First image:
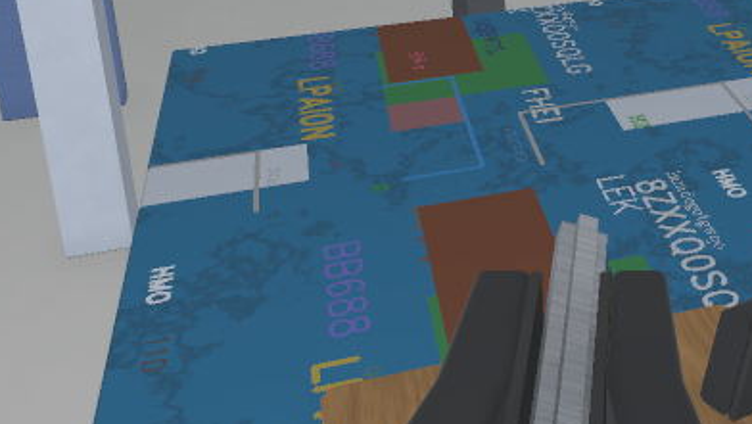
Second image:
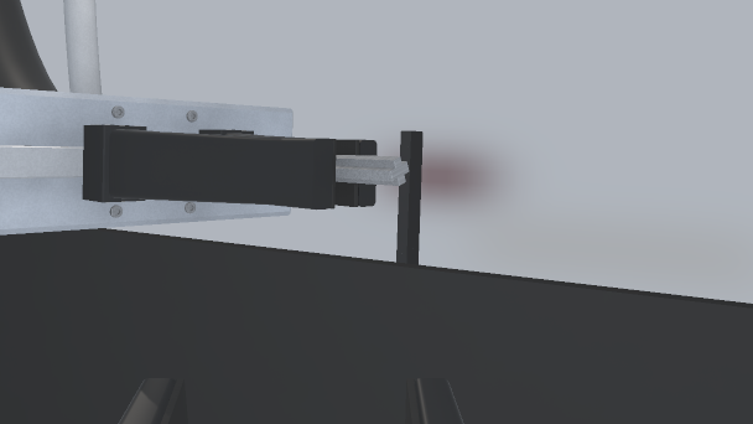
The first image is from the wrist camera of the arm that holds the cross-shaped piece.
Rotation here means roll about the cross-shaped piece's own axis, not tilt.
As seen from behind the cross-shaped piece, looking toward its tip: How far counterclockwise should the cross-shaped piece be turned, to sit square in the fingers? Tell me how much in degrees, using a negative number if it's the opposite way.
+20.0
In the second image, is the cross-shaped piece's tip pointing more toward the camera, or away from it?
Toward
